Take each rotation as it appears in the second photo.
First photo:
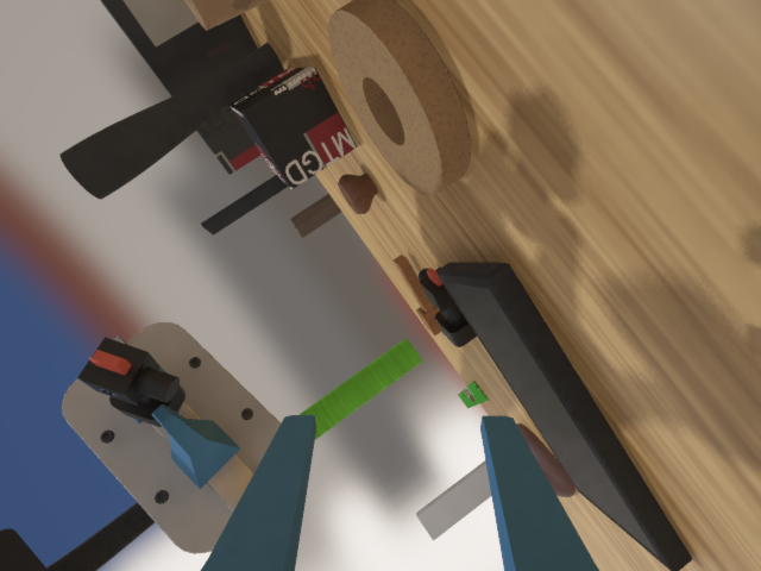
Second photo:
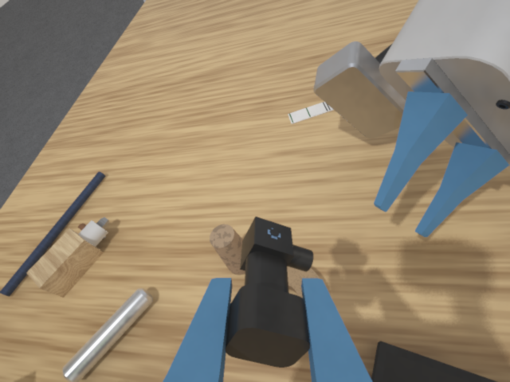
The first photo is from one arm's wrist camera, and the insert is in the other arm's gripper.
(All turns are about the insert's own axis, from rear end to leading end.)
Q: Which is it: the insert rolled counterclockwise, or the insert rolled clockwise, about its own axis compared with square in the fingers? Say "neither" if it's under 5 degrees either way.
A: Clockwise

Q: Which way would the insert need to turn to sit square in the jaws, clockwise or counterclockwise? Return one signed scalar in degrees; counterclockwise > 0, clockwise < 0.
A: 23

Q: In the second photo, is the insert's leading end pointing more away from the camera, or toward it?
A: Away
